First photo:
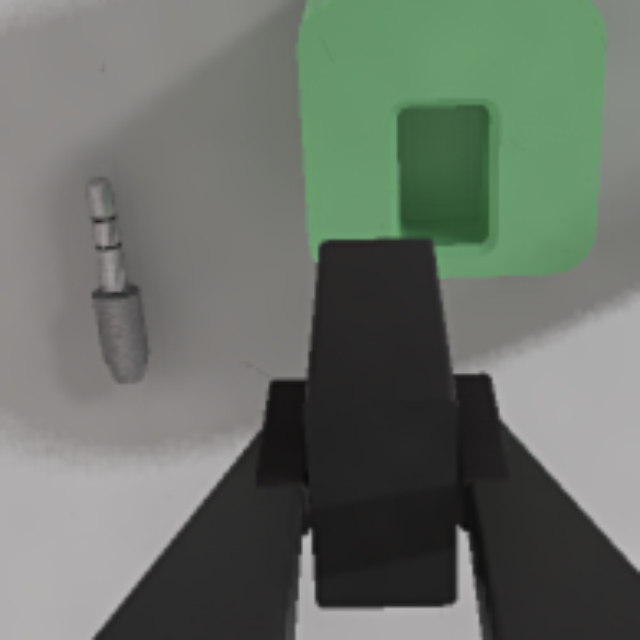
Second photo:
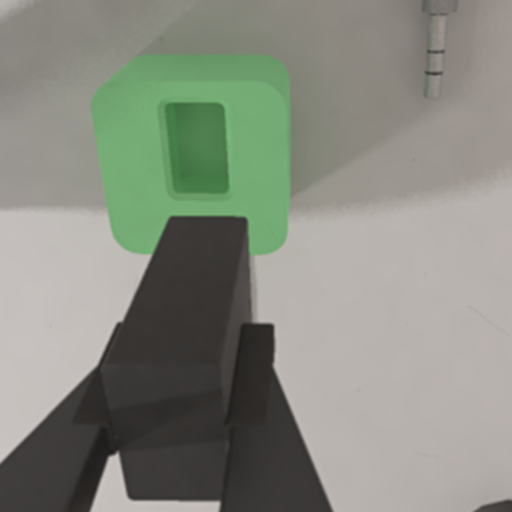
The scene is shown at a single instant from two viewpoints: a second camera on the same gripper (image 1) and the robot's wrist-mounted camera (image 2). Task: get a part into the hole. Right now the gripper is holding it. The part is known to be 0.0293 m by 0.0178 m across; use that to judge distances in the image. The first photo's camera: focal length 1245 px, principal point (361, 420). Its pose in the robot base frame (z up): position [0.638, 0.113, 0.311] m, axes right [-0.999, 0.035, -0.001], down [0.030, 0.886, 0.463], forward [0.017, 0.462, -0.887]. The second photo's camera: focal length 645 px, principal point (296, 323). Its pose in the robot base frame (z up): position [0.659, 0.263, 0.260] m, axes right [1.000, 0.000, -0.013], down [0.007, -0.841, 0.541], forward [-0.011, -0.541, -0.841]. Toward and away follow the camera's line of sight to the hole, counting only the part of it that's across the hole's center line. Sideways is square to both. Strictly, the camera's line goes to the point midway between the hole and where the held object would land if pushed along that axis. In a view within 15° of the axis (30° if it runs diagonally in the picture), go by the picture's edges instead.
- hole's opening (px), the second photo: (197, 151)
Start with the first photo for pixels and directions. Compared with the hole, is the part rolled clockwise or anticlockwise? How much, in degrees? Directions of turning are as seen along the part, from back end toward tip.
0°
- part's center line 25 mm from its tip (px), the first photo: (380, 396)
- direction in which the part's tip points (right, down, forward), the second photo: [0.01, -0.54, 0.84]
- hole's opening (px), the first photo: (444, 180)
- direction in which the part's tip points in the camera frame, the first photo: [0.00, -0.47, 0.88]
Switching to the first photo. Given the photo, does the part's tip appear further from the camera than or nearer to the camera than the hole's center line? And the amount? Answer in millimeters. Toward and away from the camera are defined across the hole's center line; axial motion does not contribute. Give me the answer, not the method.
nearer, 3.3 mm
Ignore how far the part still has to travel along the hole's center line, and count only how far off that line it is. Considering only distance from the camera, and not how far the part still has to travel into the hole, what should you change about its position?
Move it farther from the camera
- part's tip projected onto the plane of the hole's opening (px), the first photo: (374, 174)
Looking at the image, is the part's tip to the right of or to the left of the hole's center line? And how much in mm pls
left, 15.0 mm
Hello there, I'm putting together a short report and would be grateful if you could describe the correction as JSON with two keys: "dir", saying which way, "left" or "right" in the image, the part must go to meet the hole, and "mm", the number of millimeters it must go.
{"dir": "right", "mm": 15.0}
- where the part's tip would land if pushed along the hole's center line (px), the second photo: (242, 157)
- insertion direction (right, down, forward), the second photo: [0.01, -0.54, 0.84]
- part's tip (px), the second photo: (212, 274)
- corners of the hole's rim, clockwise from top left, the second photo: (162, 104), (223, 104), (229, 195), (172, 195)
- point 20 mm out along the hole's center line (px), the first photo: (449, 208)
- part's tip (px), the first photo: (378, 326)
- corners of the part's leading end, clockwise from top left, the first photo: (318, 240), (434, 236), (435, 406), (327, 409)
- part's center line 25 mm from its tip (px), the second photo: (196, 334)
